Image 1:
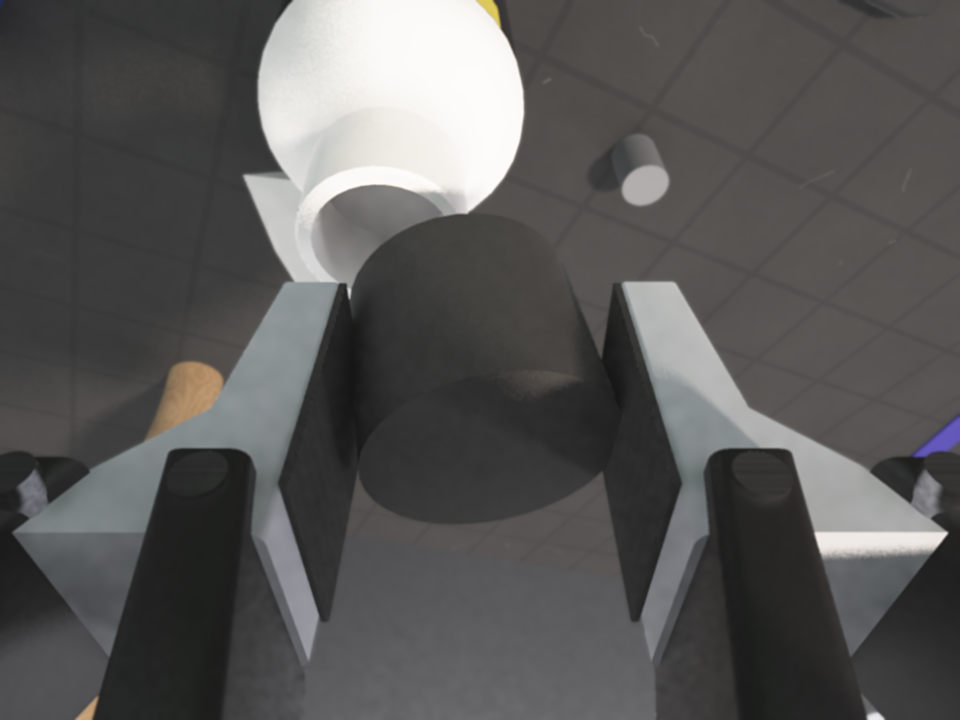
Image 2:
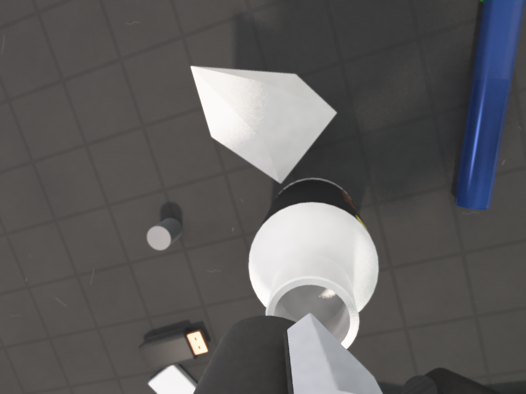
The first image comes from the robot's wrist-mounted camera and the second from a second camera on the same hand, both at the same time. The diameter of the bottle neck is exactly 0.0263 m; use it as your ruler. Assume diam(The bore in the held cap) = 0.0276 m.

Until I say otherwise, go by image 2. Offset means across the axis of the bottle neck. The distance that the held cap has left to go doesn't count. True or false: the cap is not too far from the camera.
False
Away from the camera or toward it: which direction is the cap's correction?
Toward the camera.
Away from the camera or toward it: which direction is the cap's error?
Away from the camera.
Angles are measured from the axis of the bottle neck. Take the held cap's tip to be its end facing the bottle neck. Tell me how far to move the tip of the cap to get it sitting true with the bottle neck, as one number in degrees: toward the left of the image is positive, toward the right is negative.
5°
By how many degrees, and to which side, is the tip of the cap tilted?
5° to the right
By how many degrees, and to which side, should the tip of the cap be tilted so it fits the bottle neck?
5° to the left
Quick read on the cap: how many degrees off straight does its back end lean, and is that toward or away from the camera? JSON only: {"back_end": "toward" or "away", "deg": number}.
{"back_end": "away", "deg": 5}
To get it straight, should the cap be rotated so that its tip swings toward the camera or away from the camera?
Away from the camera
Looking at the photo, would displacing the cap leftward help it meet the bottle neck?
No
